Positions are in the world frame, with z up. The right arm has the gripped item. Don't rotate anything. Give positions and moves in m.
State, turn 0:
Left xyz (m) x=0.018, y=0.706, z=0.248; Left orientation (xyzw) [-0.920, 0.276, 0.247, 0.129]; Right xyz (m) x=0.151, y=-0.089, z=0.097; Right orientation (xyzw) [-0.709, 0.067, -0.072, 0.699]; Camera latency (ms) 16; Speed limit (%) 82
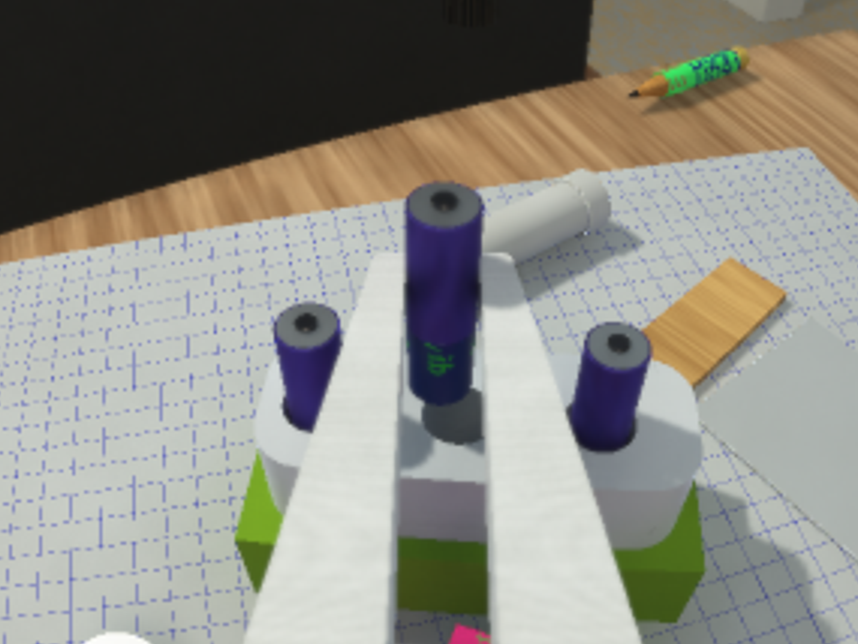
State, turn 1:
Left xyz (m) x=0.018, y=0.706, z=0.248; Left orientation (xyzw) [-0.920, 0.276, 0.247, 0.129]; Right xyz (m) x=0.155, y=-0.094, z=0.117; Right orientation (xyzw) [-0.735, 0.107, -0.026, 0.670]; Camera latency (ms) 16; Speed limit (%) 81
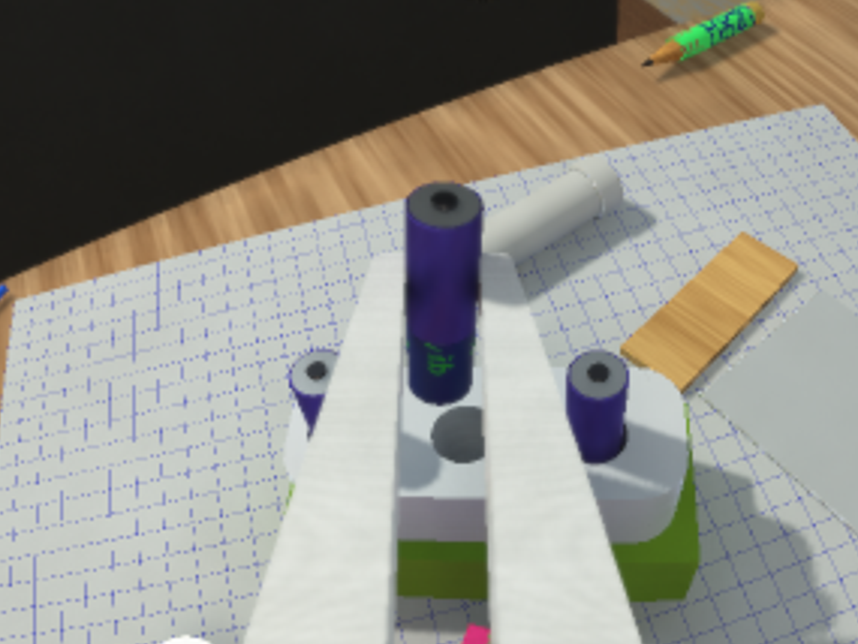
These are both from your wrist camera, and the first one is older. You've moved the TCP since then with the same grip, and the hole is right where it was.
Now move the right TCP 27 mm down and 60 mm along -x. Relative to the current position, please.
x=-0.060, y=0.000, z=-0.027
